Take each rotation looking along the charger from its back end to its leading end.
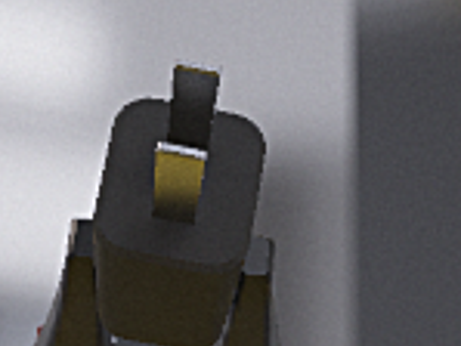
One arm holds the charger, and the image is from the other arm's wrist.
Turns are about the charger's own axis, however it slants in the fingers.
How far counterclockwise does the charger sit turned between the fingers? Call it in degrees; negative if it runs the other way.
+5
